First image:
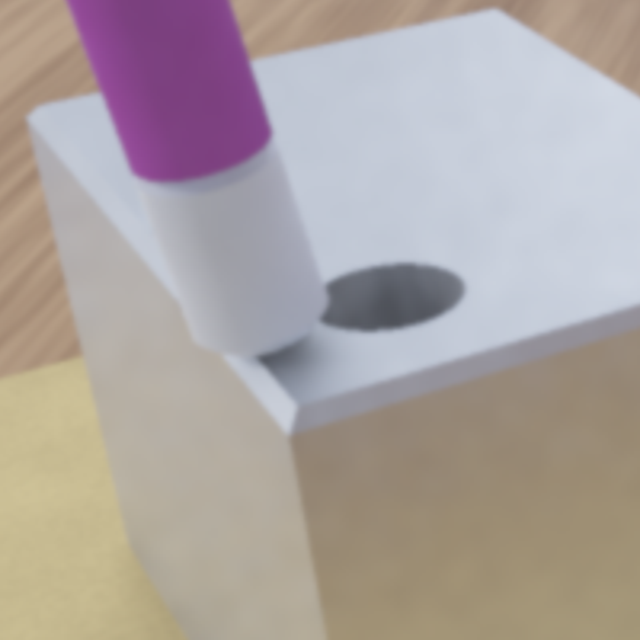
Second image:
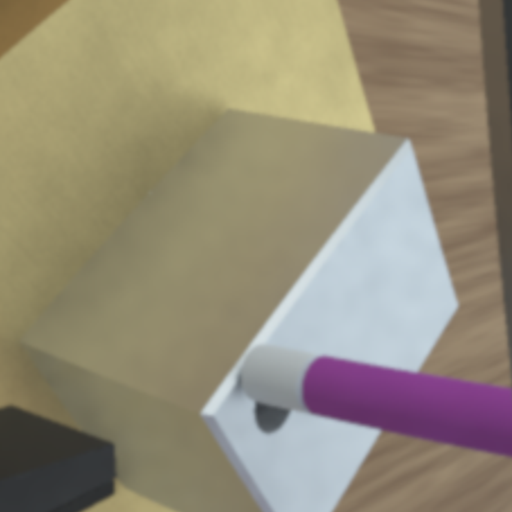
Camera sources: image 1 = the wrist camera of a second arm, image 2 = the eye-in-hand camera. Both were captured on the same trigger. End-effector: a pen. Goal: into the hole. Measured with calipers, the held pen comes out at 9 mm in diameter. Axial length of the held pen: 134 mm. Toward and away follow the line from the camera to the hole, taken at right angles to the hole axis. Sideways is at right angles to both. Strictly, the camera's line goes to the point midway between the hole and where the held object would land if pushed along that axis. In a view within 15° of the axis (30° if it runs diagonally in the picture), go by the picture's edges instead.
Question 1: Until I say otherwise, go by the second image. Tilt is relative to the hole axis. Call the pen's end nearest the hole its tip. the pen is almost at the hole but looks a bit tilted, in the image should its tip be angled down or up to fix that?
its tip should be angled up.
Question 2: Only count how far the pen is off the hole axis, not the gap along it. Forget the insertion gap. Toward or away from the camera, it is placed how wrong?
Too much toward the camera
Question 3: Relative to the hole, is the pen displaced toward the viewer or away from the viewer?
Toward the viewer
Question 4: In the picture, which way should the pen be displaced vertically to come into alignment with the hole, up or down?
Down
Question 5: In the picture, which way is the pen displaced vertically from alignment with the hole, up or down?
Up
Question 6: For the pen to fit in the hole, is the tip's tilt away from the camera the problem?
Yes
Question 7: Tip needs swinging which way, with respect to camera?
Toward the camera.
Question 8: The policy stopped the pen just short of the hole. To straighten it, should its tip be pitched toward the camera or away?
Its tip should be pitched toward the camera.
